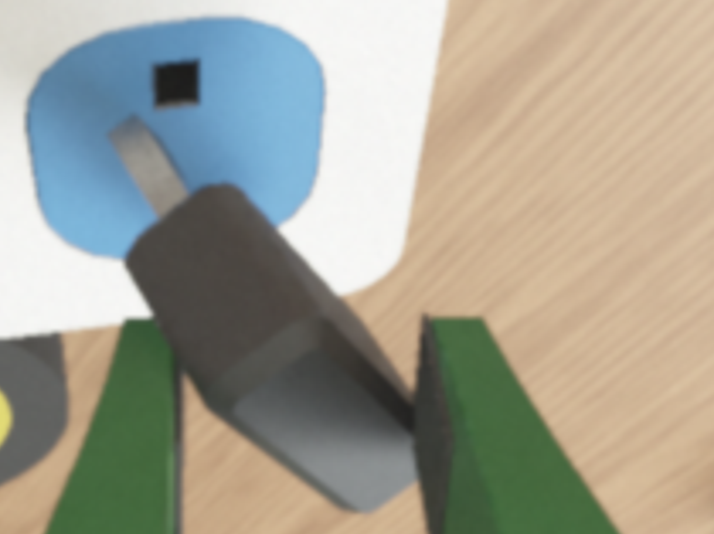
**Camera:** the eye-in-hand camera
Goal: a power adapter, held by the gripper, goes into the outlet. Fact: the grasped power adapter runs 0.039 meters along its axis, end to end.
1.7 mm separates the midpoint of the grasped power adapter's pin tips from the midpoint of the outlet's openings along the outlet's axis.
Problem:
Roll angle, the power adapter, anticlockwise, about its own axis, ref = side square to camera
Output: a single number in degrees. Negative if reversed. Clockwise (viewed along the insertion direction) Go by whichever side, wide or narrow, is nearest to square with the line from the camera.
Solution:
8
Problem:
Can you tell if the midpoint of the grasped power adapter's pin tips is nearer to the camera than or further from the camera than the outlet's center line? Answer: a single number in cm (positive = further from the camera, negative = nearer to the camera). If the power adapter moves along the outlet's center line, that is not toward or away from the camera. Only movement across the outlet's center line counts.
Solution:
0.29
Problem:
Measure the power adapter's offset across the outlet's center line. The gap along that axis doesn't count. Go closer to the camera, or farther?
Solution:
Closer.
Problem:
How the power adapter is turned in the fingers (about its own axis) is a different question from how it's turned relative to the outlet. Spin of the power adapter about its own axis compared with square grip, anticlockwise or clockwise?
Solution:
anticlockwise
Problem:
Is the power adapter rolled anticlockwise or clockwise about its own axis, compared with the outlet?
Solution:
anticlockwise
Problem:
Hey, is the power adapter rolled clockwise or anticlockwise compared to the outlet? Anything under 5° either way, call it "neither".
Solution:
anticlockwise
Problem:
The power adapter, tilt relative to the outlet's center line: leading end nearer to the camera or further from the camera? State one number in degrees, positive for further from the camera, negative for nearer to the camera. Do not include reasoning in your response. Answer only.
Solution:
2
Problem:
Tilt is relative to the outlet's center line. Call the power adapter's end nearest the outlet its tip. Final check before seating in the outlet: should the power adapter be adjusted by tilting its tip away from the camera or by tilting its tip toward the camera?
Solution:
It should be adjusted by tilting its tip 2° toward the camera.
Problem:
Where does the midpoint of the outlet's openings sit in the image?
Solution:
[177, 151]
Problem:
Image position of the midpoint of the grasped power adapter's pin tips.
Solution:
[177, 179]
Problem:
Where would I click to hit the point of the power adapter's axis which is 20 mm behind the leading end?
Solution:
[257, 303]
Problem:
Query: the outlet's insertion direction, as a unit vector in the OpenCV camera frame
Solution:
[-0.15, -0.82, 0.55]
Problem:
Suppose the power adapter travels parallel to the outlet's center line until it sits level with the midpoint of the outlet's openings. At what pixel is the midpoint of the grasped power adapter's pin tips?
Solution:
[175, 168]
